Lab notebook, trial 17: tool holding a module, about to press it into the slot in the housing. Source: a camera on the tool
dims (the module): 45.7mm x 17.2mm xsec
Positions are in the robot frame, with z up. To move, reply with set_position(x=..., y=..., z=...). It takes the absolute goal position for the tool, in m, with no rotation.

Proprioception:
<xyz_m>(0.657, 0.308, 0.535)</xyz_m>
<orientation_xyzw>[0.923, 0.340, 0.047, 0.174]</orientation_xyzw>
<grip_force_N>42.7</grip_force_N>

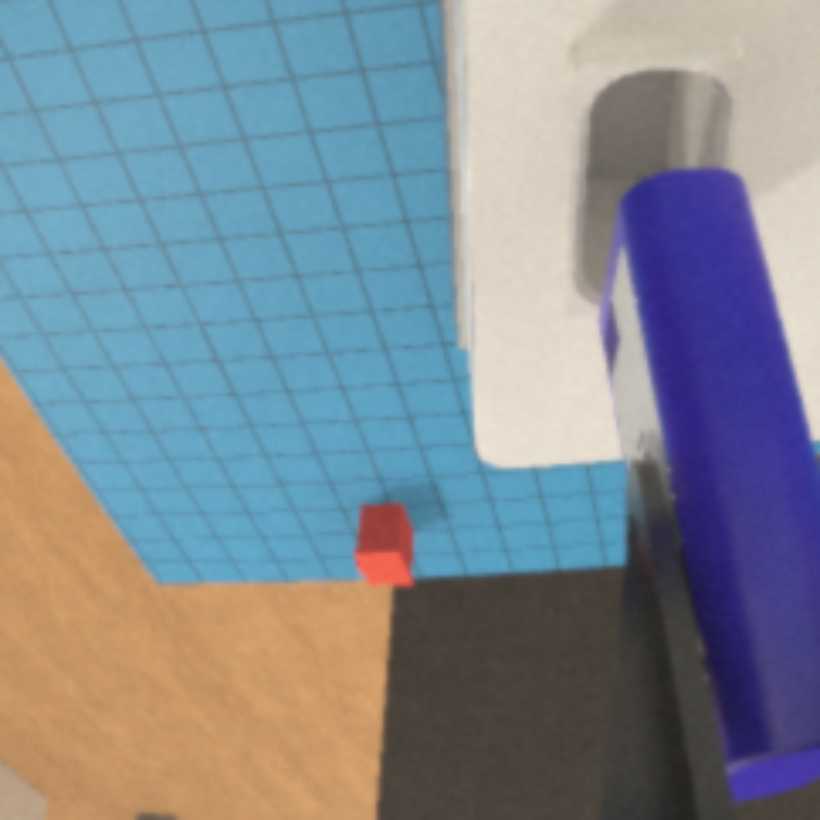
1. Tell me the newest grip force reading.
42.7 N
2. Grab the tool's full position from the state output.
(0.657, 0.308, 0.535)
